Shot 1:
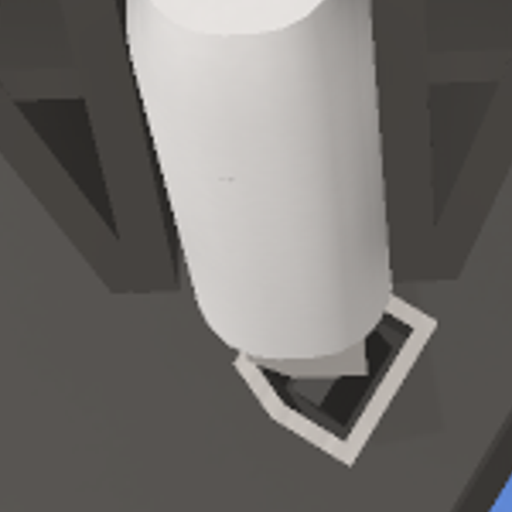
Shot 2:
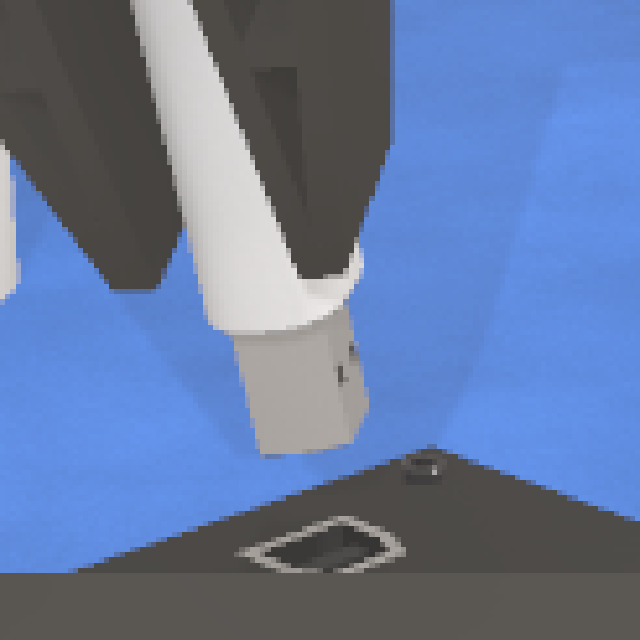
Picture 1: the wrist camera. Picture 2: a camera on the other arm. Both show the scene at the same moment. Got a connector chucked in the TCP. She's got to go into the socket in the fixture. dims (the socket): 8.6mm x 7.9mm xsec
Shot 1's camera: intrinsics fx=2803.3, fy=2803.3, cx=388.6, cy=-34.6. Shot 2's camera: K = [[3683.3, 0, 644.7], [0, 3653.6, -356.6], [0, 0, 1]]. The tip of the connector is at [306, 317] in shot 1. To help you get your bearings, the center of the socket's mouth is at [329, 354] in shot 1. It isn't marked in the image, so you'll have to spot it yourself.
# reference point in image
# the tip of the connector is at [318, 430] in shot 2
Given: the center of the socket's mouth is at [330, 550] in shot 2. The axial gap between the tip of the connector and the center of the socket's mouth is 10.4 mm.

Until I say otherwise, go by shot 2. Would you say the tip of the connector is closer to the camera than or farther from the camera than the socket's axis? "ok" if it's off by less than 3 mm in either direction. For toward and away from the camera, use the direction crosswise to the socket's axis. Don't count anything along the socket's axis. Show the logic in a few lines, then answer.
Shot 2: tip at [318, 430], socket at [330, 550]
Shot 1: tip at [306, 317], socket at [329, 354]
Let g be the gap along the axis, d the offset away from shot 2's camera, and s the offset to the right in shot 2
s ≈ -0.5 mm
In shot 2 it looks 9.5 mm out along the axis: 0.93 g + 0.37 d = 9.5
In shot 1 it looks 2.6 mm out along the axis: 0.21 g - 0.89 d + 0.41 s = 2.6
Solving: g = 10.5 mm, d = -0.7 mm
Answer: ok
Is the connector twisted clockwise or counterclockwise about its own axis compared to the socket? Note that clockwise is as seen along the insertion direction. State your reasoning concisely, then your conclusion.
Across its tip, its midline runs from [275, 432] to [361, 427]
Matched to the socket, that would run from [290, 419] to [346, 441]
So it's rolled about 35° counterclockwise
Answer: Counterclockwise
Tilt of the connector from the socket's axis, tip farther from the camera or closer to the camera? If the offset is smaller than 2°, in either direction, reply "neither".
Farther
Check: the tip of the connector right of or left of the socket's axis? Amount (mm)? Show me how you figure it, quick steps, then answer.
Tip at [318, 430], socket at [330, 550]
Gap along the axis ≈ 10.4 mm
Pushed straight in, it lands at [324, 553]
Its miss has a component of 5.7 px left
Scale that way ≈ 12.48 px/mm
Offset = 5.7 / 12.48 = 0.5 mm
Answer: Left, 0.5 mm
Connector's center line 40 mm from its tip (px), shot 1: [259, 47]
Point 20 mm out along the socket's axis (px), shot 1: [276, 303]
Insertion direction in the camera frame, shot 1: [0.13, 0.28, 0.95]
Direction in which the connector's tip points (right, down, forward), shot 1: [0.03, 0.44, 0.90]
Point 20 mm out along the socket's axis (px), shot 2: [317, 313]
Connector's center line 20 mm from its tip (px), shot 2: [266, 206]
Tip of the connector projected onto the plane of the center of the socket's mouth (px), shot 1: [332, 342]
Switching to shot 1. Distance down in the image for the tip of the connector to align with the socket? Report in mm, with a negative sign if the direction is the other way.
0.8
